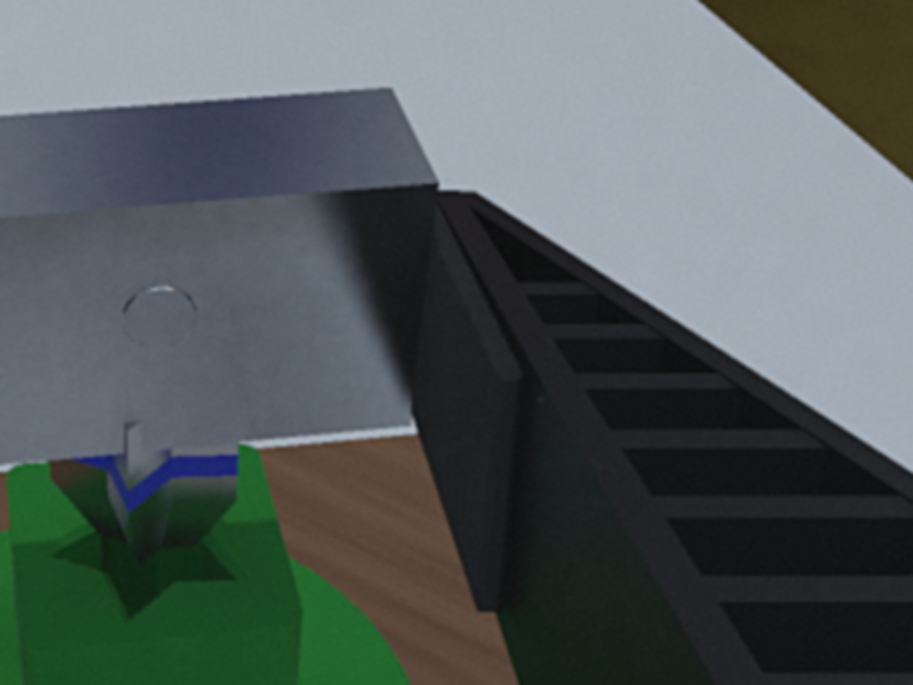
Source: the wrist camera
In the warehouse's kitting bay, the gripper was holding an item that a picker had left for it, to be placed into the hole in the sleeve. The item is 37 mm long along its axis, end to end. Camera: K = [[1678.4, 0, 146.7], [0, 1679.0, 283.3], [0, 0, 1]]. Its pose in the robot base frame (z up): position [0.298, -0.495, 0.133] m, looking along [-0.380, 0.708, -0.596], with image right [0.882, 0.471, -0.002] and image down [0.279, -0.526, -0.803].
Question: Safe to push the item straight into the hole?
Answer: Yes. It's lined up and straight, so push it straight in.

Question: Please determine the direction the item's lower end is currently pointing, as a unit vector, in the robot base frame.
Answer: [0.00, 0.00, -1.00]

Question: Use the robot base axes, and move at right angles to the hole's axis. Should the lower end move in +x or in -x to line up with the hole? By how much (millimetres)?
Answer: 0.0 mm

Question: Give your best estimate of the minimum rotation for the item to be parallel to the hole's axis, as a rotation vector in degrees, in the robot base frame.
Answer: [0, 0, 0]

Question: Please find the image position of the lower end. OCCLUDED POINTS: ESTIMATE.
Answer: x=148, y=530

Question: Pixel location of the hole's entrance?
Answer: x=147, y=540

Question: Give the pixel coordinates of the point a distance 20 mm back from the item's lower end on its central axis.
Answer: x=147, y=341

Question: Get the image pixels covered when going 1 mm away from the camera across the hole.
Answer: 8.6

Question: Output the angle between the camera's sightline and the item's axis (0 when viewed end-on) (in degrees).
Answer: 45.0°

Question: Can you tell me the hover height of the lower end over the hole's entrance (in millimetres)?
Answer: 1.1 mm

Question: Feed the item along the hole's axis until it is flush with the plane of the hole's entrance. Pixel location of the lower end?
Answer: x=148, y=539

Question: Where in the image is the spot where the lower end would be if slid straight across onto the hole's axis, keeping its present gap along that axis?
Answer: x=147, y=531

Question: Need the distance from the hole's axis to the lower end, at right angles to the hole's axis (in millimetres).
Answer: 0.1 mm
